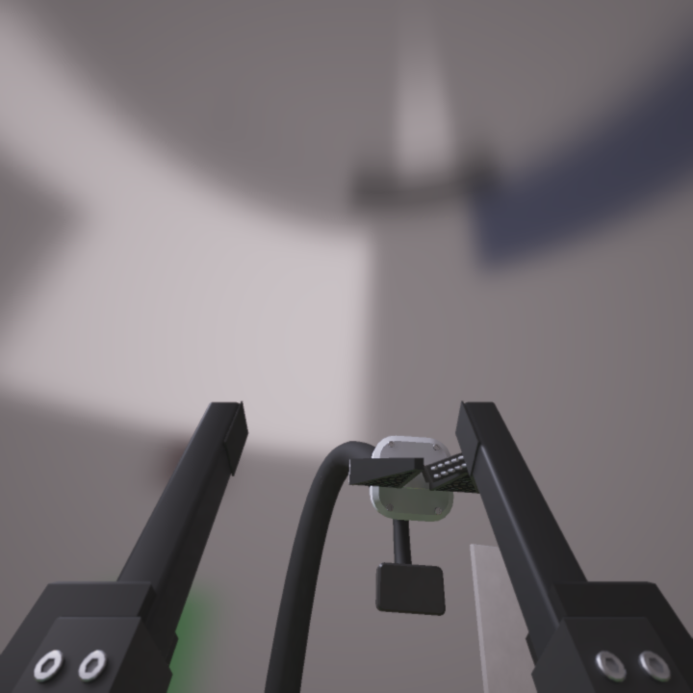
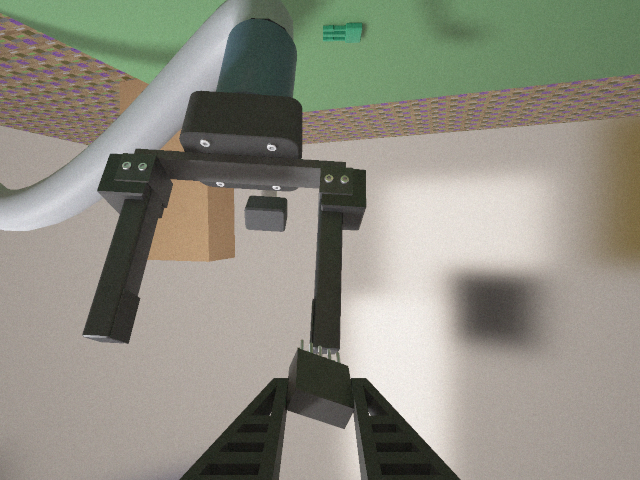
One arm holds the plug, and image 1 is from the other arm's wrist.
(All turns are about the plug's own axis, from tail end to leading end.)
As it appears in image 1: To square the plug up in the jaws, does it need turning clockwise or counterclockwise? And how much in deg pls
23° clockwise
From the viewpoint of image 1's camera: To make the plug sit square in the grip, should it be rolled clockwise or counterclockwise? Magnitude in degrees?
23° clockwise
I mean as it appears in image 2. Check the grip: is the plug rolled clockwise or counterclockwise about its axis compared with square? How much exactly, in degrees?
23° clockwise
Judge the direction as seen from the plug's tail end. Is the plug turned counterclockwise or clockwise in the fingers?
Clockwise
